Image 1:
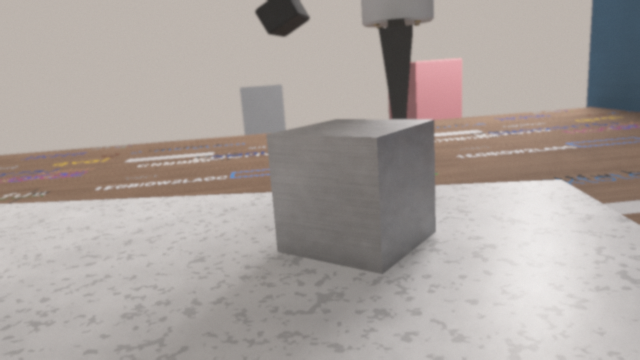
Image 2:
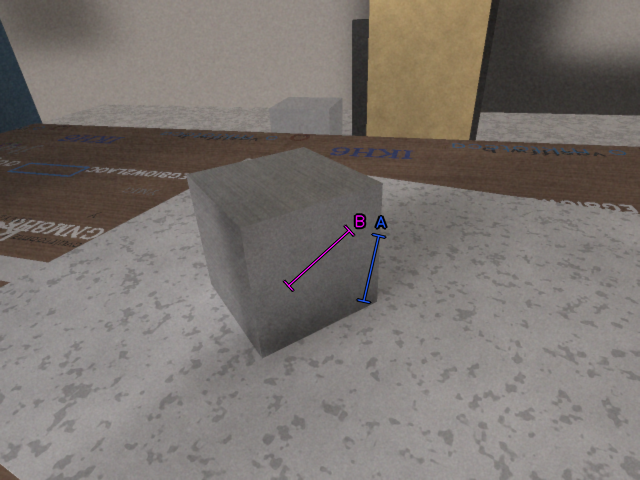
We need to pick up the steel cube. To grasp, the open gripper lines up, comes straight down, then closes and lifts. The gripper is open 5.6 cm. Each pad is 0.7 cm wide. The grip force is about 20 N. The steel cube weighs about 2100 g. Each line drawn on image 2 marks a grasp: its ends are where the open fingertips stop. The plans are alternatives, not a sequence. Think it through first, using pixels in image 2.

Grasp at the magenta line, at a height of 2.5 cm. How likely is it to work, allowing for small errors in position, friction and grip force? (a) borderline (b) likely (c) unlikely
Open fingertips: (288, 285) and (349, 230)
Way in: a finger hits the steel cube at (286, 206).
Answer: c

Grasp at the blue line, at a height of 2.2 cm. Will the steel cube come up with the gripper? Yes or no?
Open fingertips: (363, 301) and (378, 235)
Way in: clear.
The fingers overlap it by 4.3 cm from their tips.
They meet a corner or a slope.
That's too steep for friction to hold.
Answer: No
